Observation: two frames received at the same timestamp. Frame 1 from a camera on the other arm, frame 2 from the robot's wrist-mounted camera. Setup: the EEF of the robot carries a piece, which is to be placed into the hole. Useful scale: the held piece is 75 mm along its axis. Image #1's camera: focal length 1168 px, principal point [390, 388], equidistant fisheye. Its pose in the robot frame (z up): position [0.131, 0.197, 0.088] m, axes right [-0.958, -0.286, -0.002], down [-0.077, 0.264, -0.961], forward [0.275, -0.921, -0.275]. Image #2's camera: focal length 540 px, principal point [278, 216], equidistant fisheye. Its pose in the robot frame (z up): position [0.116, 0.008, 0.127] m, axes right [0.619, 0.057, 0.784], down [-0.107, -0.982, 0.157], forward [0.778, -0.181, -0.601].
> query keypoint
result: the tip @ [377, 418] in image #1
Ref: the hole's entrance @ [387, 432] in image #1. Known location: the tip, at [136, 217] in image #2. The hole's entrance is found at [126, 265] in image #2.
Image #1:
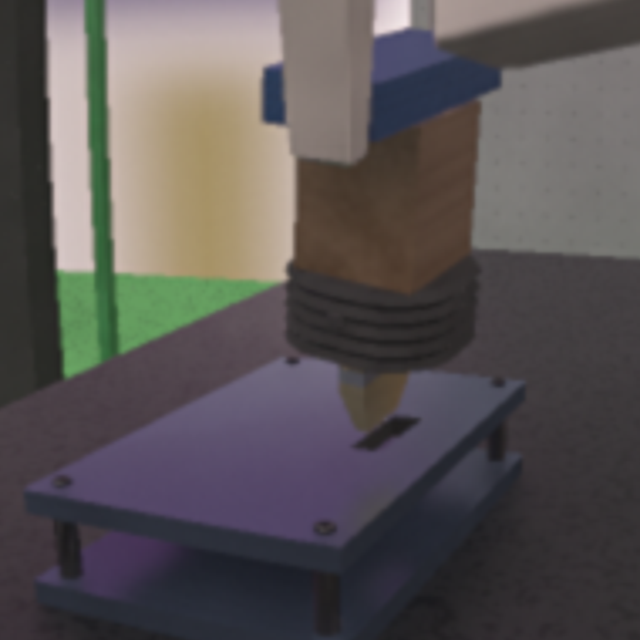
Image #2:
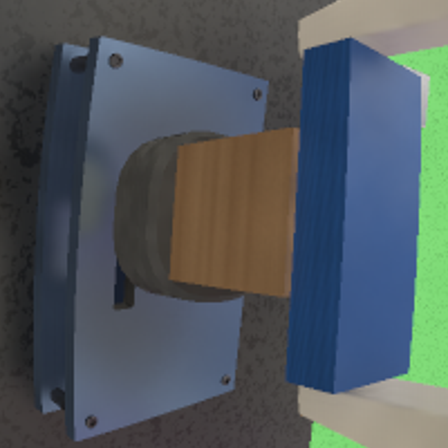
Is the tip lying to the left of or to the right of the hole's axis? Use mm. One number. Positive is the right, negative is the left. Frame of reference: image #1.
-2.2
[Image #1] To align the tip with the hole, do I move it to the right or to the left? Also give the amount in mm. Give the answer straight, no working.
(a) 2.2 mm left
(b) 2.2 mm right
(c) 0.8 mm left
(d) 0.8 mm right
b
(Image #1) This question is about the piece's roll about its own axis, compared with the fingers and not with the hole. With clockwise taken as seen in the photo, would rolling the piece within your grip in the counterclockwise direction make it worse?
No
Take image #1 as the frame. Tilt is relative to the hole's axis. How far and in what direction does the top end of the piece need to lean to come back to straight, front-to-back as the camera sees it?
11° away from the camera
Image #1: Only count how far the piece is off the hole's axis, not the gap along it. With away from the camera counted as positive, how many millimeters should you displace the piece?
15.2 mm
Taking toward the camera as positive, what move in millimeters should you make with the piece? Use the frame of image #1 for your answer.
-15.2 mm
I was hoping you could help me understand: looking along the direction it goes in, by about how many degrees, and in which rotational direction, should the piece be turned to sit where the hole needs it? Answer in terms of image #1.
5° counterclockwise
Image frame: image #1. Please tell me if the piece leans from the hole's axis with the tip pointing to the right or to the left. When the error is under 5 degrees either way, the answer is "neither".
neither
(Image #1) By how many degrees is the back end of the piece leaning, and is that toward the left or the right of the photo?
3°, toward the right.
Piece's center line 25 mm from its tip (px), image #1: [382, 305]
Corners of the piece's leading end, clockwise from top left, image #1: [355, 429], [385, 404], [398, 407], [368, 433]
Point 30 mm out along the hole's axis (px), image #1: [387, 297]
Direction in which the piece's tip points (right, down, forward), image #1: [-0.04, 0.89, 0.45]
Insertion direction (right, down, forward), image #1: [0.00, 0.96, 0.27]
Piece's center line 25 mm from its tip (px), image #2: [194, 217]
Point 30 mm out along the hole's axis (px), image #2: [200, 293]
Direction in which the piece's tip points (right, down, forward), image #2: [-0.72, 0.00, 0.70]
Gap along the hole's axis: 8.0 mm
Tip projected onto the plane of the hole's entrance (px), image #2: [119, 212]
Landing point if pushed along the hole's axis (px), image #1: [377, 455]
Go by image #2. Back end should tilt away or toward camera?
away
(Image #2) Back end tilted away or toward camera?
toward
